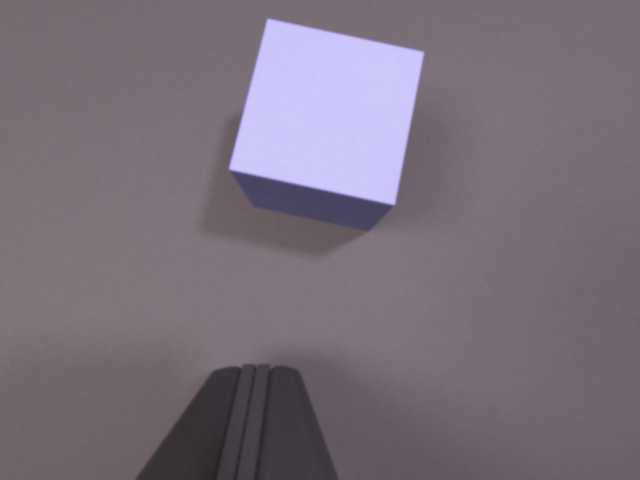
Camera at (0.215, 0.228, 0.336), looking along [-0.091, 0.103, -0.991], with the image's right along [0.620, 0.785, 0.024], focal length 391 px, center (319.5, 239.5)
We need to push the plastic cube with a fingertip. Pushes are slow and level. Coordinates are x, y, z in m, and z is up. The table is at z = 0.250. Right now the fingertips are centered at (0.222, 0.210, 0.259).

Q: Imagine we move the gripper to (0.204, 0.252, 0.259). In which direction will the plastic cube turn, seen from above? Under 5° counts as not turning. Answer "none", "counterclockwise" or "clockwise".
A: counterclockwise
